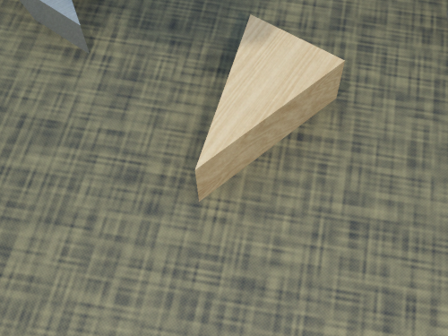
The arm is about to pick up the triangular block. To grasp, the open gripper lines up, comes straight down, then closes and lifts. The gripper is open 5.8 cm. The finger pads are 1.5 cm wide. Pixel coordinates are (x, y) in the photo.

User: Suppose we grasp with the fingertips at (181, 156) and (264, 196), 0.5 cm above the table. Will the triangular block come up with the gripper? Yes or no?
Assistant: Yes
